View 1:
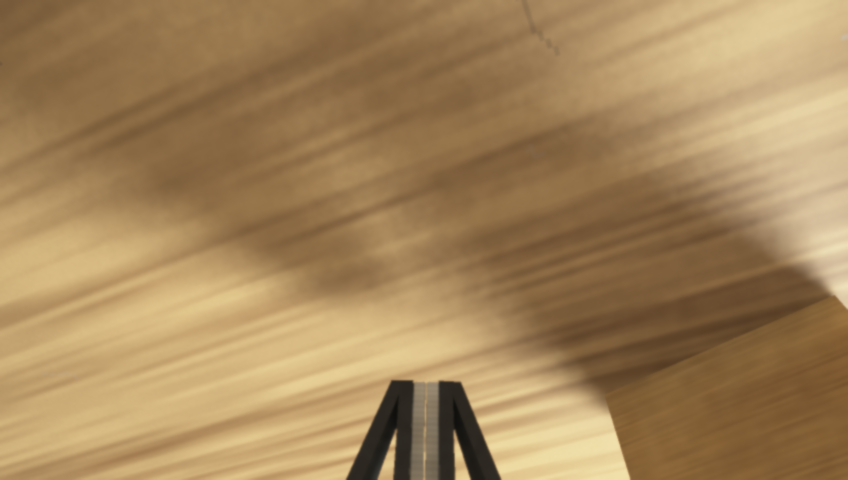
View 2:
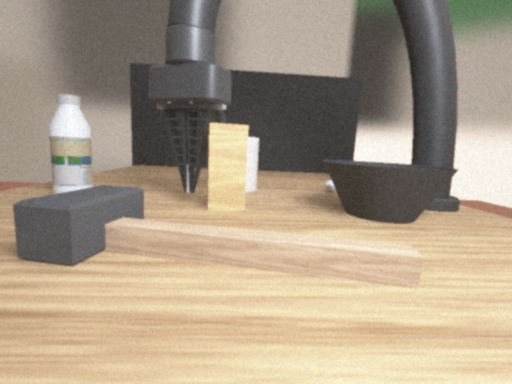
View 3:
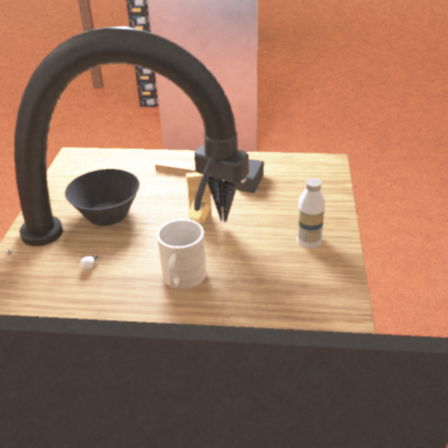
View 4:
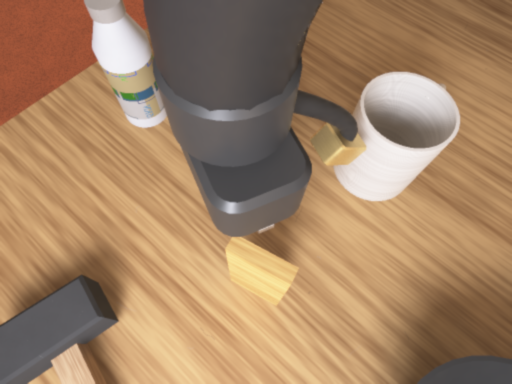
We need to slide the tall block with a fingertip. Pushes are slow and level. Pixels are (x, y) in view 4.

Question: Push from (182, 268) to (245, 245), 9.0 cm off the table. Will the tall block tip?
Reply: Yes
